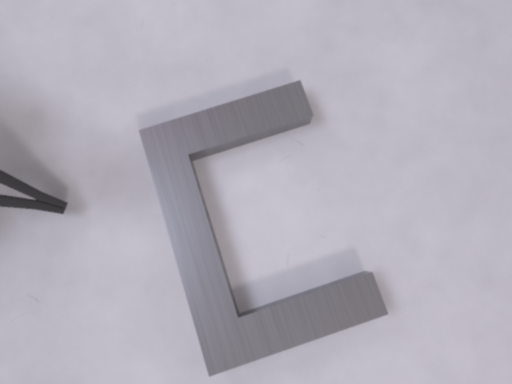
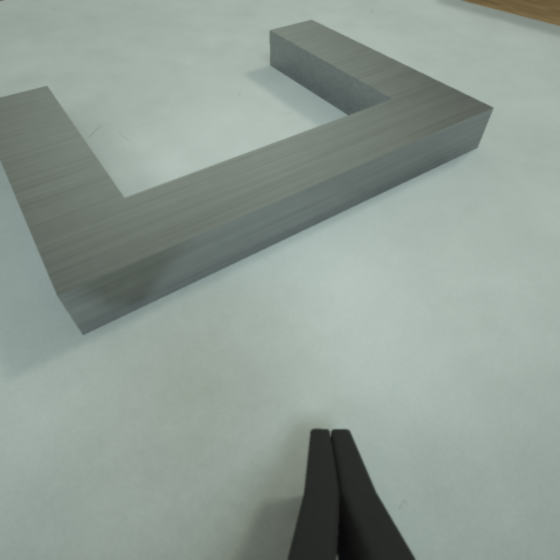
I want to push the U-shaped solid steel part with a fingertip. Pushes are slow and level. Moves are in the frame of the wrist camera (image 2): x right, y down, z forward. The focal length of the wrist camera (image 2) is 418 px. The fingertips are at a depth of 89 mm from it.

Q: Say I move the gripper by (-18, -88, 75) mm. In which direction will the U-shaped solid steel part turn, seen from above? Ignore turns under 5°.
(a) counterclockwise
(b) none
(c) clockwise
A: b
